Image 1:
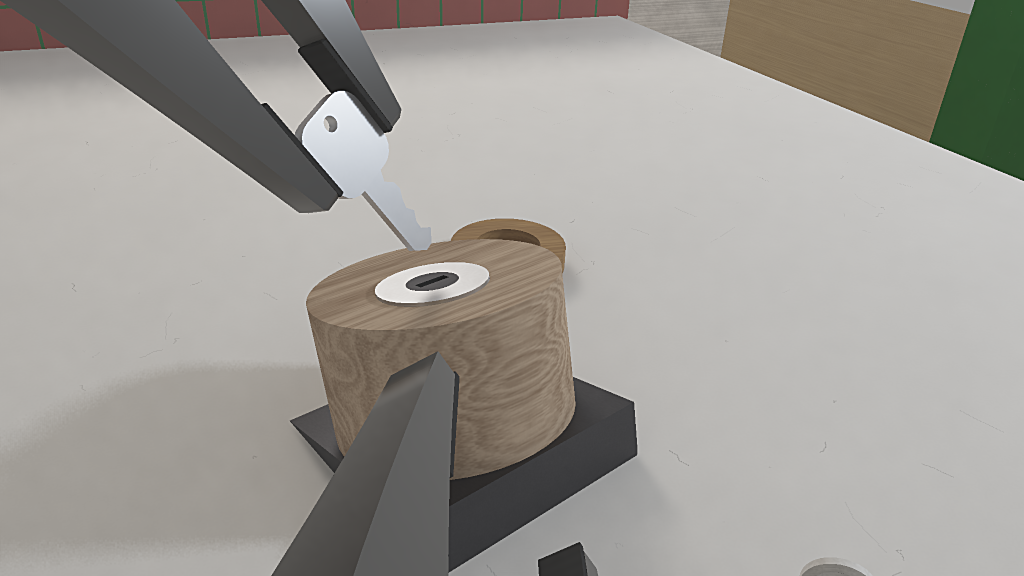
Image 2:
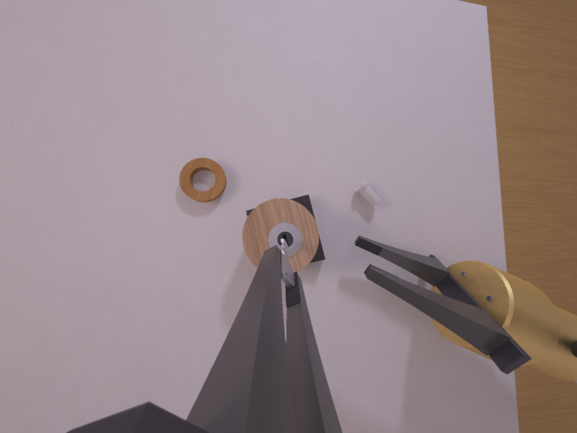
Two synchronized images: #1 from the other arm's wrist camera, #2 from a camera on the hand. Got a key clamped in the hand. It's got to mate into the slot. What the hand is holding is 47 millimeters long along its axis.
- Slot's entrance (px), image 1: (432, 281)
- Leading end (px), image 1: (426, 246)
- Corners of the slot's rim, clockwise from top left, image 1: (414, 285), (443, 275), (449, 277), (420, 287)
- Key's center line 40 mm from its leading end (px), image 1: (332, 132)
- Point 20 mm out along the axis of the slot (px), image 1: (420, 210)
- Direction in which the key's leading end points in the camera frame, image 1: [0.50, 0.65, 0.57]
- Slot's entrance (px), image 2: (285, 239)
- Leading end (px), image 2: (284, 240)
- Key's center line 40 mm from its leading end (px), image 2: (284, 273)
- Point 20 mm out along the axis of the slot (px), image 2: (282, 241)
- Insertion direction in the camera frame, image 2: [0.10, 0.04, 0.99]
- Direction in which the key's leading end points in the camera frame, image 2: [-0.02, -0.45, 0.89]
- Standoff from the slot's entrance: 10 mm
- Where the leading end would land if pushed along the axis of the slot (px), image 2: (285, 239)
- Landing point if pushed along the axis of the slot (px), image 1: (432, 281)

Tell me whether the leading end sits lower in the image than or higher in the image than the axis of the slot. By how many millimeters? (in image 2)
0 mm

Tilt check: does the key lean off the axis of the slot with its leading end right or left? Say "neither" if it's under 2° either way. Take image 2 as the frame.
Left

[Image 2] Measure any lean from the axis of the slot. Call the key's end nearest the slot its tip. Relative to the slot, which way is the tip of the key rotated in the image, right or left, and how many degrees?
Left, 6.2 degrees

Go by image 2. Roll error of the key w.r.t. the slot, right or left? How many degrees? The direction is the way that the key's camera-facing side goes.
Left, 14.8°

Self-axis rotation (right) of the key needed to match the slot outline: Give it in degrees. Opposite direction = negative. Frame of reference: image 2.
+14.8

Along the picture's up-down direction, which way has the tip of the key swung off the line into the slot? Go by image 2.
Upward

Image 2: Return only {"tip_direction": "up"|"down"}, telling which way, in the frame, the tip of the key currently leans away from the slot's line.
{"tip_direction": "up"}
